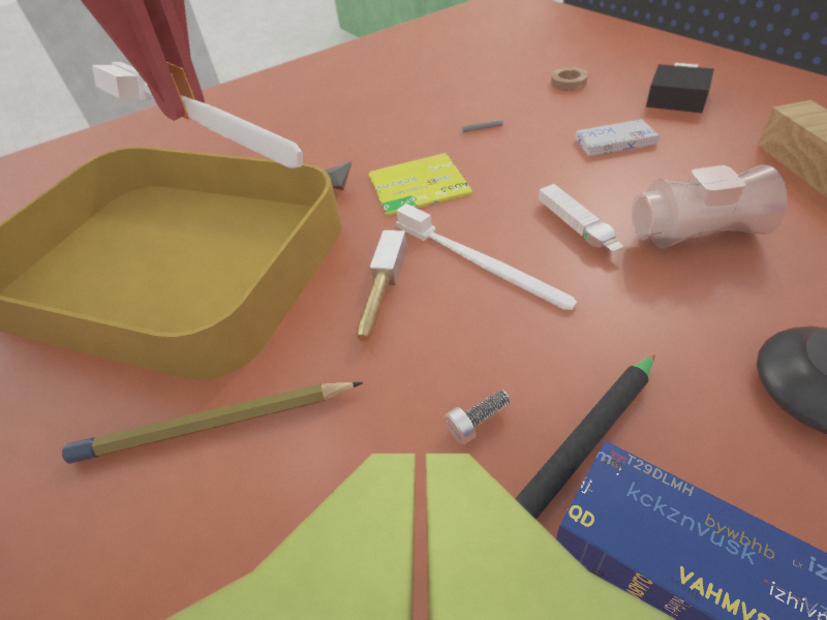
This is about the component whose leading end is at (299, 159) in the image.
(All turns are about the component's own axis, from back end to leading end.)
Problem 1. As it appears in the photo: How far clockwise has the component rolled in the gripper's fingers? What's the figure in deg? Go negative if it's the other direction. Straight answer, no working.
19
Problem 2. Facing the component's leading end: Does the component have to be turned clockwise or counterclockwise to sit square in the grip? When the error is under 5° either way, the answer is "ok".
Counterclockwise
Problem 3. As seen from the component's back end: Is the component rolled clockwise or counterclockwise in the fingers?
Counterclockwise
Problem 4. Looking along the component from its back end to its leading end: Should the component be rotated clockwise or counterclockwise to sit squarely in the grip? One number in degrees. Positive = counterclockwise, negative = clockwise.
-19
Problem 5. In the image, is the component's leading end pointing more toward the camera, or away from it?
Toward
